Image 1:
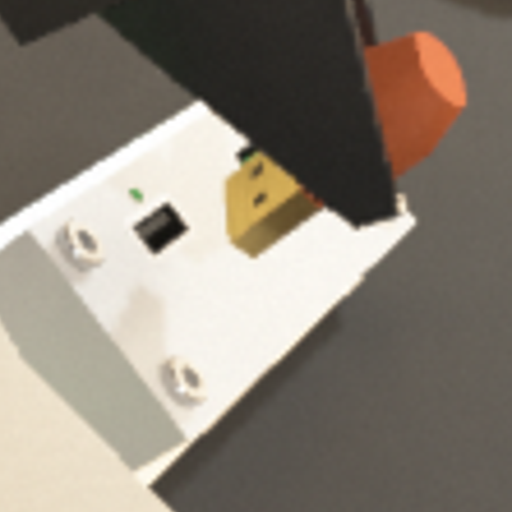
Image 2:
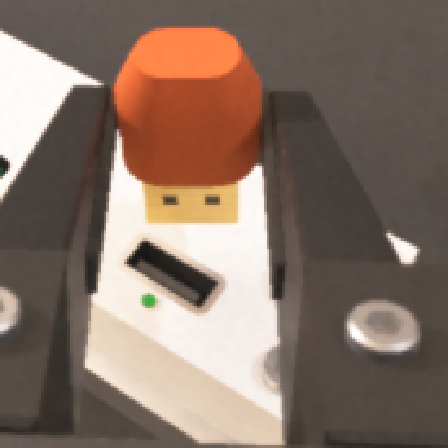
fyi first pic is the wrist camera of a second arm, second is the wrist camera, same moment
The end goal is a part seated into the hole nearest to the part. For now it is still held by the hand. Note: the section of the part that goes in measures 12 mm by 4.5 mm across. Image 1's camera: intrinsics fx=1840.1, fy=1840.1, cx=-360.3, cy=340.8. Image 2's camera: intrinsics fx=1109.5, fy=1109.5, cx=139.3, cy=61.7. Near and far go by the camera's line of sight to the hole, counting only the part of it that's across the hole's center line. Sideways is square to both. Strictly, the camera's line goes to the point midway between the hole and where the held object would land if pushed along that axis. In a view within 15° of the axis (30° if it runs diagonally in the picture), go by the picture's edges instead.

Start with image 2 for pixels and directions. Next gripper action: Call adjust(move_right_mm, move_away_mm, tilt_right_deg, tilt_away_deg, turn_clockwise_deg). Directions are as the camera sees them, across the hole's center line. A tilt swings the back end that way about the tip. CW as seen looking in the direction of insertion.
adjust(-2.8, -3.8, 1, 1, 33)
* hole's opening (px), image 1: x=160, y=228
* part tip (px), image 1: x=237, y=220
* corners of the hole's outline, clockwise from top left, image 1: x=129, y=226, x=168, y=199, x=191, y=229, x=153, y=257
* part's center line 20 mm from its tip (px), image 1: x=366, y=123
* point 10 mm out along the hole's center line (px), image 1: x=220, y=185
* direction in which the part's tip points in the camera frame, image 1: [-0.54, 0.52, 0.66]
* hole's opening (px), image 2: x=171, y=272
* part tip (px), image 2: x=192, y=210
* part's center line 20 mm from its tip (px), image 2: x=188, y=113
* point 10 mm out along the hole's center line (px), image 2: x=170, y=230
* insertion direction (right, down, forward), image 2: [0.03, 0.68, 0.74]
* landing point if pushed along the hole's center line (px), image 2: x=192, y=249
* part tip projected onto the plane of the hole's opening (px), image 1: x=182, y=258
